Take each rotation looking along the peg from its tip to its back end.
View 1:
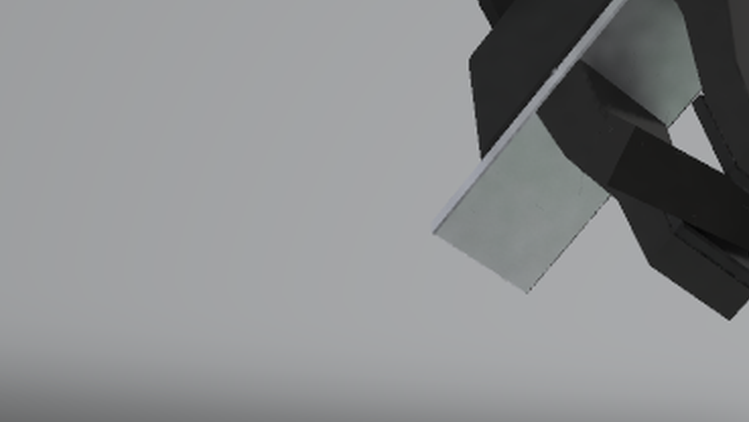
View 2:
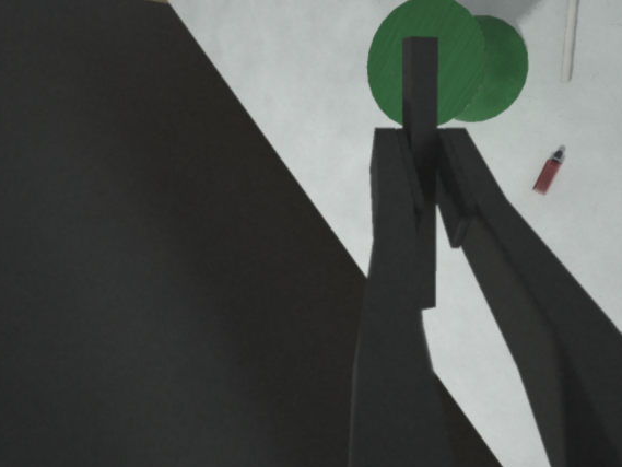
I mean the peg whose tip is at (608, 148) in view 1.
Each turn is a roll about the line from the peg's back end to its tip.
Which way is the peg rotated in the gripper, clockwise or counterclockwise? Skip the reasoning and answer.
Counterclockwise
